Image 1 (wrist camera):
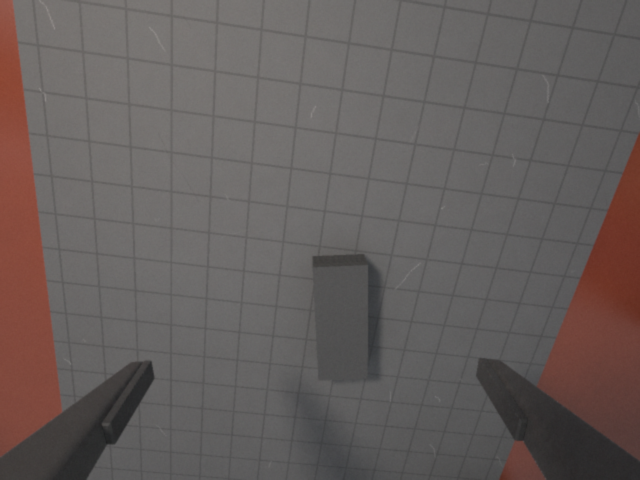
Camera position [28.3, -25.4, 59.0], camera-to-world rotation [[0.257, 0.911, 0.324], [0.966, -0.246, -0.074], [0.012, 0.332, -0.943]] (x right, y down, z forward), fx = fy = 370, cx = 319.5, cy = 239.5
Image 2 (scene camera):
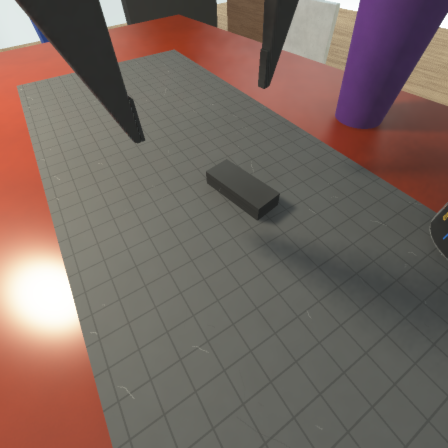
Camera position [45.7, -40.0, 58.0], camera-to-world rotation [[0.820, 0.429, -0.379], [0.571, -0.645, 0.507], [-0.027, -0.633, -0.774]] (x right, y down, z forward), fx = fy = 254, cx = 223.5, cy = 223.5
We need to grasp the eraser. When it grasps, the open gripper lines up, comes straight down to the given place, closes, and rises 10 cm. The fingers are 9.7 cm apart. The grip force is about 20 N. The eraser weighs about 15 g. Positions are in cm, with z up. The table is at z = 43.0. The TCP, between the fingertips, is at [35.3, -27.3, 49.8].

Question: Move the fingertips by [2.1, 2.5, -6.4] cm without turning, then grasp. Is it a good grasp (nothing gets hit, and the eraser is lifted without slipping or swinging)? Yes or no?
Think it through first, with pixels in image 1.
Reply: Open fingertips: [275, 303] and [478, 302]
Their height above the table: 0.4 cm
Way in: clear.
The fingers overlap it by 0.9 cm from their tips.
Width at the pads: 2.4 cm
Once gripped, the pads press on it about 10° from head-on.
Weight: about 15 g
Center of mass: [340, 318], 0.7 cm horizontally from the middle of where it's gripped
The pads can hold that.
Answer: Yes

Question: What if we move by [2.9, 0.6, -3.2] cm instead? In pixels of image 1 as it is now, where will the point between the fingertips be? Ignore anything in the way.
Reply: [349, 369]

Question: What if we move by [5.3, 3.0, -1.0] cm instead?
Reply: [431, 448]
